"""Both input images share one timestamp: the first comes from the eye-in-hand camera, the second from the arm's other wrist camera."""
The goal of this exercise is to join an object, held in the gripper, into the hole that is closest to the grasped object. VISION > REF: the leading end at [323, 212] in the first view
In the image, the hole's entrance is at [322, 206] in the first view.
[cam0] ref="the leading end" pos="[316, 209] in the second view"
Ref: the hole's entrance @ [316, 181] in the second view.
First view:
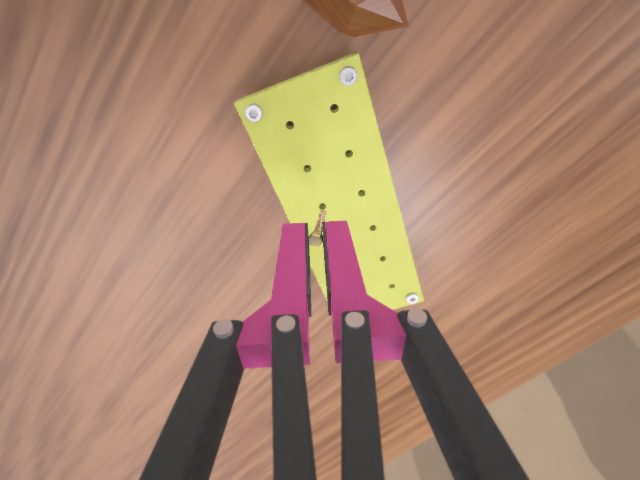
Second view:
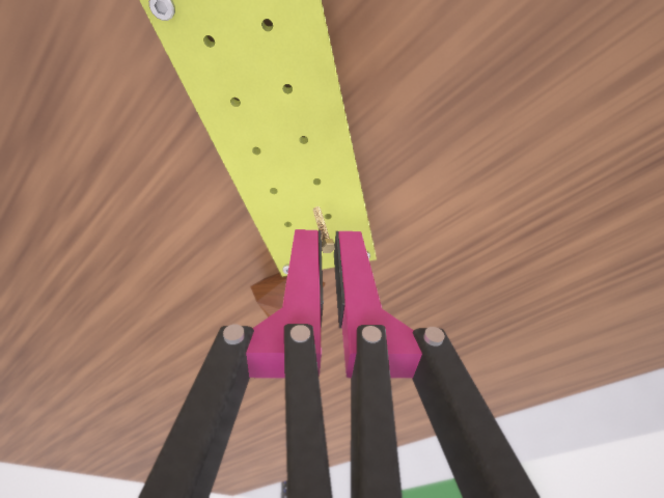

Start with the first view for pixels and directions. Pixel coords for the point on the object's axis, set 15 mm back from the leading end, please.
[317, 232]
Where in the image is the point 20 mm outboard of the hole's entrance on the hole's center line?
[324, 231]
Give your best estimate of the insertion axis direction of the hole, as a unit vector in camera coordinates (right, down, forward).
[-0.04, -0.54, 0.84]
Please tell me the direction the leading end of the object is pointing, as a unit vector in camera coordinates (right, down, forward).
[0.15, -0.54, 0.83]
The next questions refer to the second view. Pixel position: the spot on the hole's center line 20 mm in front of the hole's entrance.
[317, 216]
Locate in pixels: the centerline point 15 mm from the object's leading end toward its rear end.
[325, 237]
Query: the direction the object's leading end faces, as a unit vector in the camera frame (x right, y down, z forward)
[-0.22, -0.72, 0.66]
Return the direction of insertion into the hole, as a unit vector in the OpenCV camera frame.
[-0.03, -0.72, 0.69]
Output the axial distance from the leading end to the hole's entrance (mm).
12
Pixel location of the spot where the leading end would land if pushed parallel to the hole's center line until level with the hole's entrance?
[316, 189]
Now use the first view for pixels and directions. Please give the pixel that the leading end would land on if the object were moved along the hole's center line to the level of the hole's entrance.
[322, 198]
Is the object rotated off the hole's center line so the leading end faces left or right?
right
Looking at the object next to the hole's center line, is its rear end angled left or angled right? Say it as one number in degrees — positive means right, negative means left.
-11
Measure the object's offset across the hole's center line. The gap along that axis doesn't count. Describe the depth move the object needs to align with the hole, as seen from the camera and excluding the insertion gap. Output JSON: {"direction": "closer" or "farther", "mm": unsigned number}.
{"direction": "farther", "mm": 4}
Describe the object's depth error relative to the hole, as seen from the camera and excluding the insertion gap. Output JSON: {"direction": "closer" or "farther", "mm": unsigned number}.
{"direction": "closer", "mm": 4}
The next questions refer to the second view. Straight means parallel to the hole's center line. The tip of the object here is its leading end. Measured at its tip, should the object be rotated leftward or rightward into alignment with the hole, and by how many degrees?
Rightward, 11°
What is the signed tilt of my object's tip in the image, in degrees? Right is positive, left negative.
-11°
